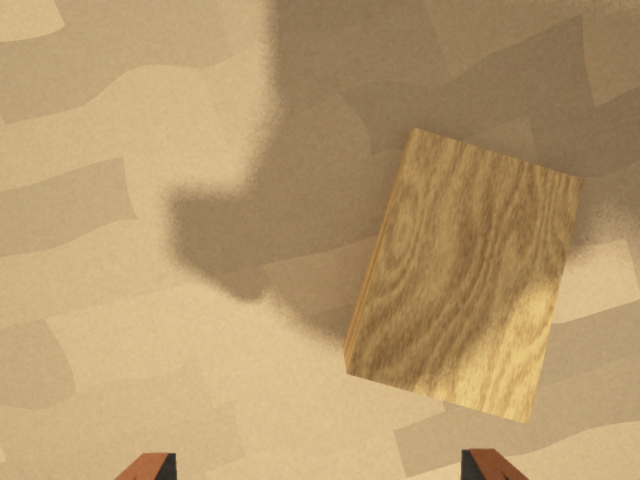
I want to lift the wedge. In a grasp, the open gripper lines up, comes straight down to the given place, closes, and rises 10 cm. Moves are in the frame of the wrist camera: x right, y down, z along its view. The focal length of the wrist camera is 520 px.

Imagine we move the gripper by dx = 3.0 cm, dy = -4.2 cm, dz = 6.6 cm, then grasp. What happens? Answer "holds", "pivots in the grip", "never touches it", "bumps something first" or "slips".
bumps something first

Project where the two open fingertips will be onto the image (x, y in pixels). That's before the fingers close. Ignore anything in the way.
(340, 233) and (502, 231)

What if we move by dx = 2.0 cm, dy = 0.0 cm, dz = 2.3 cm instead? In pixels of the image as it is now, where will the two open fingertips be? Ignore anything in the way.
(299, 426) and (524, 423)

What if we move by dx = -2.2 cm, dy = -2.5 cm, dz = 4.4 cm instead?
(140, 296) and (328, 294)

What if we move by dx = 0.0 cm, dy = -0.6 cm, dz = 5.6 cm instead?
(232, 360) and (405, 358)
